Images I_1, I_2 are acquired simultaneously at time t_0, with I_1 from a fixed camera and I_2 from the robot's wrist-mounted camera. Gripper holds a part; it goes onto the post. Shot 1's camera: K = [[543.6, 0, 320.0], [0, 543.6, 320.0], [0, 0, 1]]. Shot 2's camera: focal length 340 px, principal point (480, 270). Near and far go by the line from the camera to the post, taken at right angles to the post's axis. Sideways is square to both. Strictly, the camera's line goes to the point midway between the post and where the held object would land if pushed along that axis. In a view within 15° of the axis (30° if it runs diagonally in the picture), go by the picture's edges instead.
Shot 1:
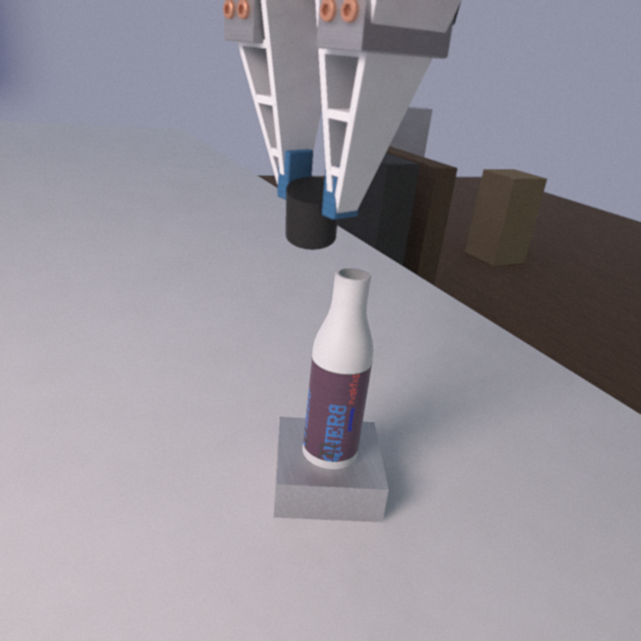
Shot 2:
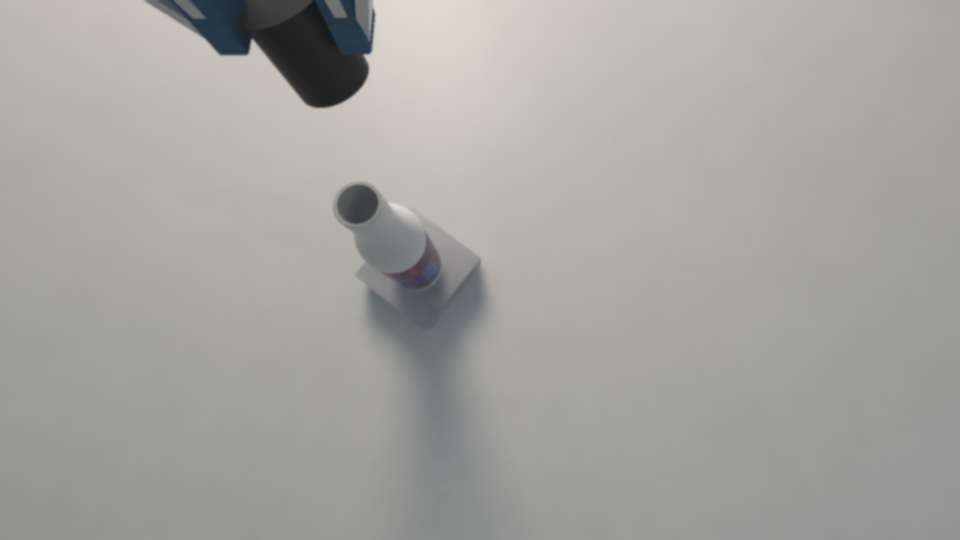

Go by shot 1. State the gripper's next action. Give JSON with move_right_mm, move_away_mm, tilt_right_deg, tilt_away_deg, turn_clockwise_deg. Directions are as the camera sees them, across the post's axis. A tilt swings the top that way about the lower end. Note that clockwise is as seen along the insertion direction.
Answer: {"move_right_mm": 16.9, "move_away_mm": 15.9, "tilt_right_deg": 1, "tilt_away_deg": 17, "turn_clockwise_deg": 0}

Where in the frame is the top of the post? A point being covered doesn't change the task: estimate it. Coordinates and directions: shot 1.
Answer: (353, 273)

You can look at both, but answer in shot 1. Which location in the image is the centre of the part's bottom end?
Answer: (310, 235)

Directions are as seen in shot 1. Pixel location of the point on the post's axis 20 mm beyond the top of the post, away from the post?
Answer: (360, 223)

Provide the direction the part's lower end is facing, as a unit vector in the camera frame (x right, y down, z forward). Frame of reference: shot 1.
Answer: [-0.06, 0.74, 0.67]

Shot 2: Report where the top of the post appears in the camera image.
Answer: (357, 203)

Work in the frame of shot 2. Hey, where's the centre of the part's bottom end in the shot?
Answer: (335, 80)

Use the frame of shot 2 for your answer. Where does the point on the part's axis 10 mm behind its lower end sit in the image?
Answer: (306, 38)

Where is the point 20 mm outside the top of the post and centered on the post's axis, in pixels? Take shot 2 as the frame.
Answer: (323, 168)

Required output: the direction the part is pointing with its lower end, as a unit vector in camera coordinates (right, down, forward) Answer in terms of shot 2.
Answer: [0.21, 0.39, 0.90]

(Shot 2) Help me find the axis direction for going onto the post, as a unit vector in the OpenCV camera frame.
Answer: [0.01, 0.19, 0.98]

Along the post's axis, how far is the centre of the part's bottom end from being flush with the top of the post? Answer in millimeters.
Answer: 18.0 mm

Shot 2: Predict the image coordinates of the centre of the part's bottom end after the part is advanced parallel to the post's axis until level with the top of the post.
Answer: (362, 127)

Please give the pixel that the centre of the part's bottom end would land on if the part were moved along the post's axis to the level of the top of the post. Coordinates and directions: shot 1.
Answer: (306, 284)
